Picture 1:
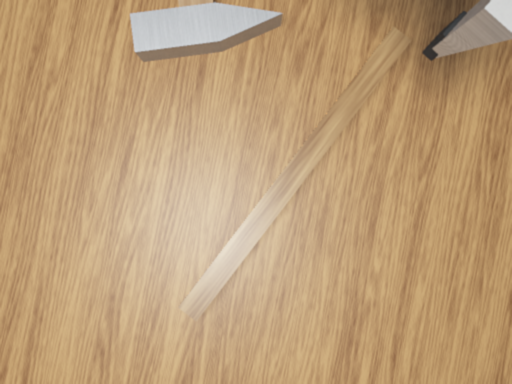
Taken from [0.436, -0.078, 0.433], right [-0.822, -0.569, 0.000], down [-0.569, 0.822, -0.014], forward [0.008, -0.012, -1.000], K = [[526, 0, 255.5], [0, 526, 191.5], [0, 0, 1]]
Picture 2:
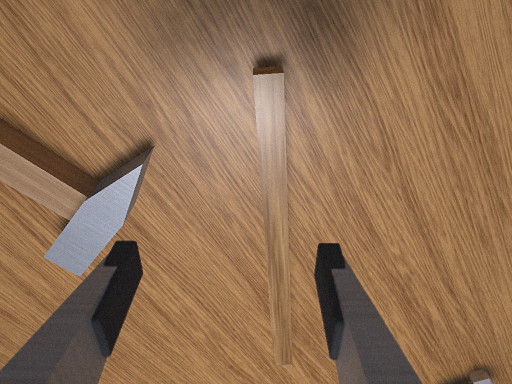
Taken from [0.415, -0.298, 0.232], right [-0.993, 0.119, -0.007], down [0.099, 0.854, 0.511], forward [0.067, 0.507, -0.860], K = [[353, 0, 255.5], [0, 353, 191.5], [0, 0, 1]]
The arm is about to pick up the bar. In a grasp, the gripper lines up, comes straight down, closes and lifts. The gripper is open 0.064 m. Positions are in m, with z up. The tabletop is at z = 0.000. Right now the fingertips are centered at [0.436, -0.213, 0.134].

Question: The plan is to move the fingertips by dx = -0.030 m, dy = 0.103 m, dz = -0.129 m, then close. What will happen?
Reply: It's held firmly, and lifts cleanly.

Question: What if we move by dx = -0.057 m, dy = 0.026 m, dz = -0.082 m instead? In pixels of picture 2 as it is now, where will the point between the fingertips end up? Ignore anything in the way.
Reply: [341, 190]

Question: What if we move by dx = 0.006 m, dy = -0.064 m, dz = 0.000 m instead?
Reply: [170, 82]

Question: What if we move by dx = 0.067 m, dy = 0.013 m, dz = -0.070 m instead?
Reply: [124, 203]

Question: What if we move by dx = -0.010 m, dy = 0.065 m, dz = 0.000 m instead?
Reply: [272, 363]

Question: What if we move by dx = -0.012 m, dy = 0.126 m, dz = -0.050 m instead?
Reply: [282, 350]

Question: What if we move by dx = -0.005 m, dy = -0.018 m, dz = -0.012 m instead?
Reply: [235, 198]

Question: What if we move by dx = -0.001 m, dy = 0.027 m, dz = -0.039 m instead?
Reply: [243, 247]
